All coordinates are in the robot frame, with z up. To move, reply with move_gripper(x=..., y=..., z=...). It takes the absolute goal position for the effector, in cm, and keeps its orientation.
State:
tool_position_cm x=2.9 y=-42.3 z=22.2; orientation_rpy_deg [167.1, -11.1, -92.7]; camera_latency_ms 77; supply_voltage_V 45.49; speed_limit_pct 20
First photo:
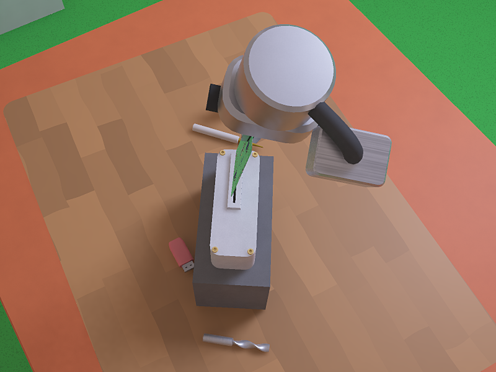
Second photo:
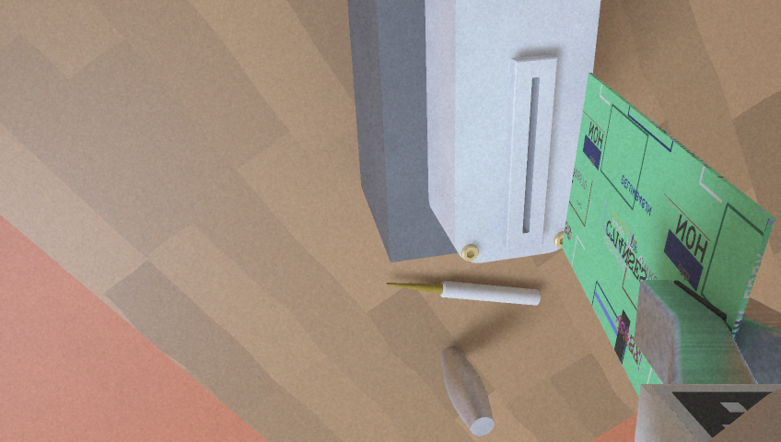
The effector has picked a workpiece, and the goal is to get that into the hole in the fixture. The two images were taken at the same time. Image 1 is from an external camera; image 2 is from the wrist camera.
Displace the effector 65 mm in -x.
move_gripper(x=-3.6, y=-42.3, z=22.2)
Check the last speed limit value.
20%
